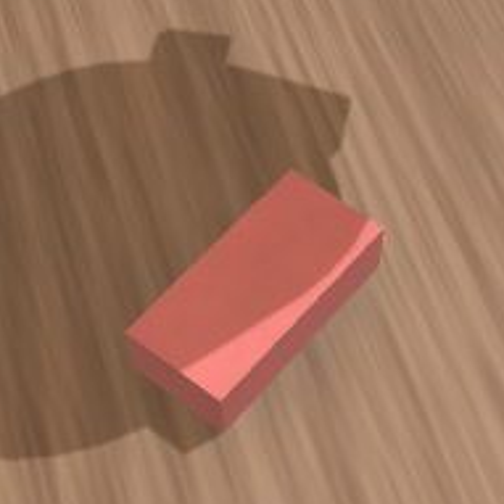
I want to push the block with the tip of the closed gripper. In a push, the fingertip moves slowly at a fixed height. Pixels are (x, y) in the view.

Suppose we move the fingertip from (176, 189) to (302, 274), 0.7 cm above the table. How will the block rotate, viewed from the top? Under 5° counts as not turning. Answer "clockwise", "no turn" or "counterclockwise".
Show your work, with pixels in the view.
In the view, it goes mostly right.
The center of mass is at (258, 297).
The push's line passes above the center of mass.
Pushing right, above the center of mass, turns it clockwise.
Answer: clockwise
